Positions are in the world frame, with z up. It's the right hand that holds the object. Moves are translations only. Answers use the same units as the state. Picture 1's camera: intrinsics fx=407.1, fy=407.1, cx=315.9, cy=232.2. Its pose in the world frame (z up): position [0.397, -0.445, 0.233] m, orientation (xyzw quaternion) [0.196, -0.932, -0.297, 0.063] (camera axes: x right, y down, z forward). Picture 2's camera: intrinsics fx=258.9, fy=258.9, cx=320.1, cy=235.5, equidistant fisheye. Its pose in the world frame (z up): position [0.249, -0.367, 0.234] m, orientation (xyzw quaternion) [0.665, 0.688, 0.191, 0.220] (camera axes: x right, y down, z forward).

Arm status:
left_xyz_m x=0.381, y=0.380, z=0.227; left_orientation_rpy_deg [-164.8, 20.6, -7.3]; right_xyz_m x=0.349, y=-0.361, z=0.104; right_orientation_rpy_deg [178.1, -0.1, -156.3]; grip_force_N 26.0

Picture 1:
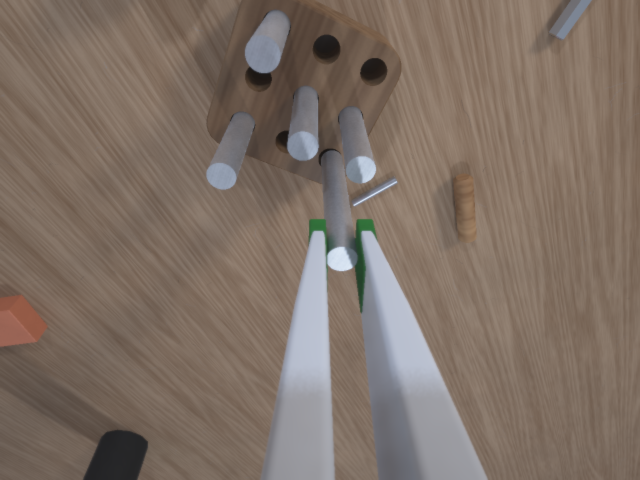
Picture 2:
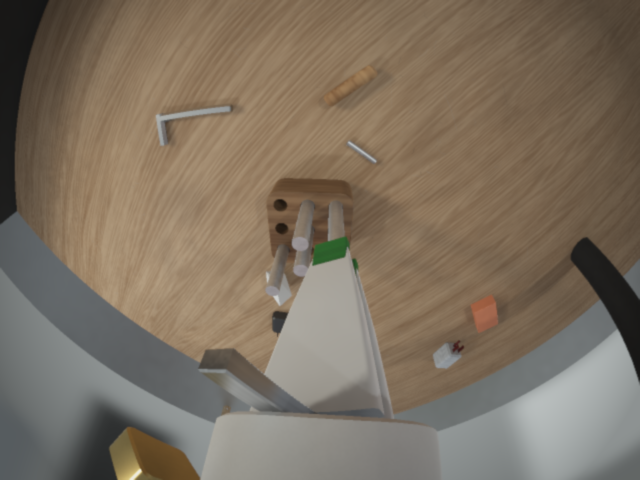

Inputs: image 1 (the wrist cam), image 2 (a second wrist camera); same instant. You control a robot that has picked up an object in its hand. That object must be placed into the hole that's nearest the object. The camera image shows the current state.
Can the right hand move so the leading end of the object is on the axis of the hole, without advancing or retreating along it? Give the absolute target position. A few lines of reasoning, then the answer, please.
Now at x=0.349, y=-0.361, z=0.104
Move by x=0.001, y=0.000, z=0.000
x: 0.349 + 0.001 = 0.350
y: -0.361 + 0.000 = -0.361
z: 0.104 + 0.000 = 0.104
Answer: x=0.350, y=-0.361, z=0.104
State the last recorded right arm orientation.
[178.1, -0.1, -156.3]
